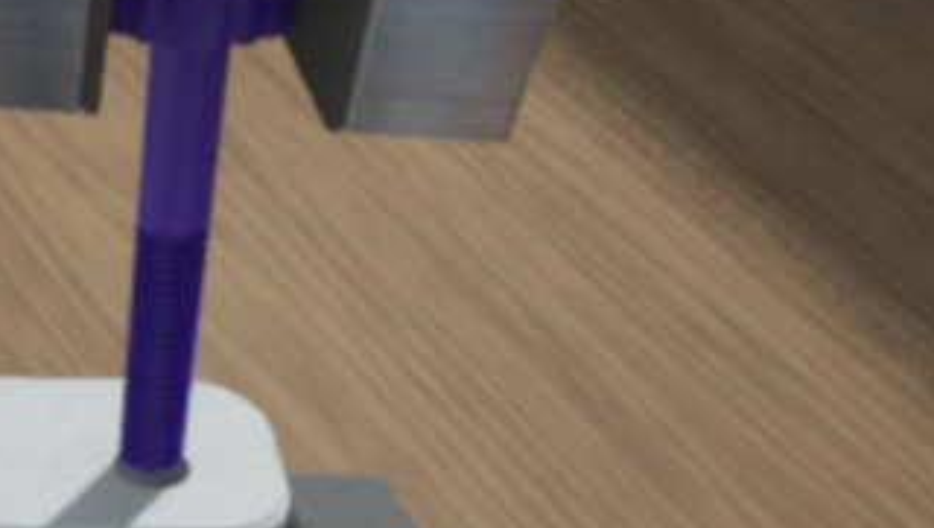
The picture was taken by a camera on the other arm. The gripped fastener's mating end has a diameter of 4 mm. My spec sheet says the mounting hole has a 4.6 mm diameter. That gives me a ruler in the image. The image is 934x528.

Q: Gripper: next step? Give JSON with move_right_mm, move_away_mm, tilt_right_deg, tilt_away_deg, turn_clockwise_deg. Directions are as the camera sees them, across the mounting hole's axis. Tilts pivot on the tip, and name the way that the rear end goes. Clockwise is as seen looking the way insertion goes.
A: {"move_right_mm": 0.2, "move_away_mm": 0.0, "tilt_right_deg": 2, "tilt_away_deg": 0, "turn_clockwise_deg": 0}
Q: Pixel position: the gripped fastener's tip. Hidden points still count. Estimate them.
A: [150, 456]
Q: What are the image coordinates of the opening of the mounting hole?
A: [152, 465]
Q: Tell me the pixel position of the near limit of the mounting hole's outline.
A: [148, 488]
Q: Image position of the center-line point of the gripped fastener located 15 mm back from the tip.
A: [173, 217]
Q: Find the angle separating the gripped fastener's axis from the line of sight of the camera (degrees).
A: 55
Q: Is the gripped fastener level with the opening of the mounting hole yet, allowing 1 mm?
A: yes
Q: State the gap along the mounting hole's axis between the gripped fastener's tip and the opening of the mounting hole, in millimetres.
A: 0.7
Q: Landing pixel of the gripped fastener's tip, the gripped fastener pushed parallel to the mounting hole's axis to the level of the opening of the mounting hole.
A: [149, 465]
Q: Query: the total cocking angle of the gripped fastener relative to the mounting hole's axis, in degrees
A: 2
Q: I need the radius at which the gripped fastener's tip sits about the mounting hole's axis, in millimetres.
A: 0.2
